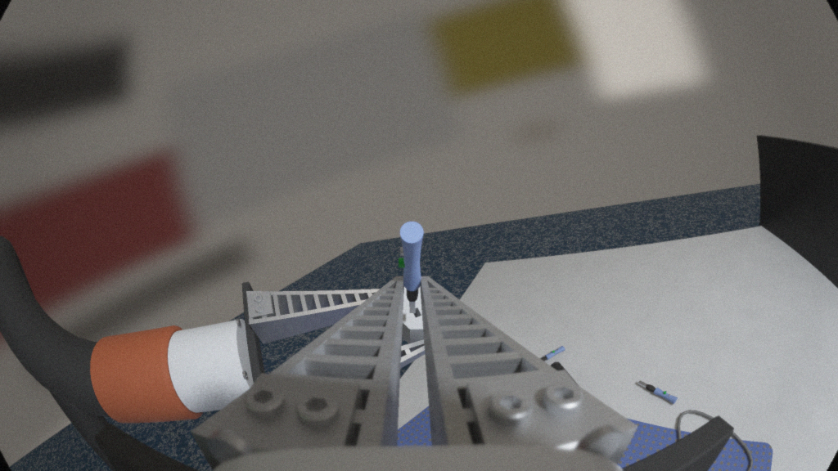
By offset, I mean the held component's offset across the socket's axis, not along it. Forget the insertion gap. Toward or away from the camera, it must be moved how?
Away from the camera
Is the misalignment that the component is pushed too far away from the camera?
No
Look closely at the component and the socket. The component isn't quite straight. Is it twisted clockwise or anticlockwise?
clockwise
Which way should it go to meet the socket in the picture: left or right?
Right
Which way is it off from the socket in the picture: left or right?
Left
